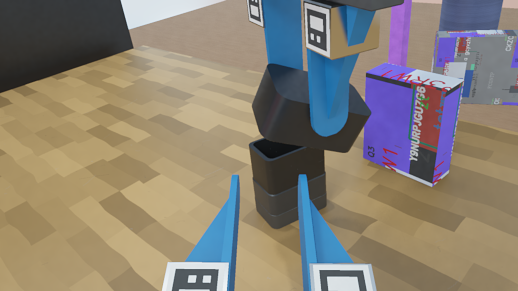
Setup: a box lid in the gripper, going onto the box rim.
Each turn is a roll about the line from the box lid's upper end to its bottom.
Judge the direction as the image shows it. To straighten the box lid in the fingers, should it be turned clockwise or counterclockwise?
Counterclockwise
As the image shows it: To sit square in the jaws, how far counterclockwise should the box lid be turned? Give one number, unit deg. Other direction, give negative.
+10
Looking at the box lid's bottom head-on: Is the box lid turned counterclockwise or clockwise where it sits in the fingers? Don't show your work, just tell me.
Counterclockwise
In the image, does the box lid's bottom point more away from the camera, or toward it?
Away
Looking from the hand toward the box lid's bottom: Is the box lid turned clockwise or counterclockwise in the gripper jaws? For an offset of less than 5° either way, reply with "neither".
Clockwise
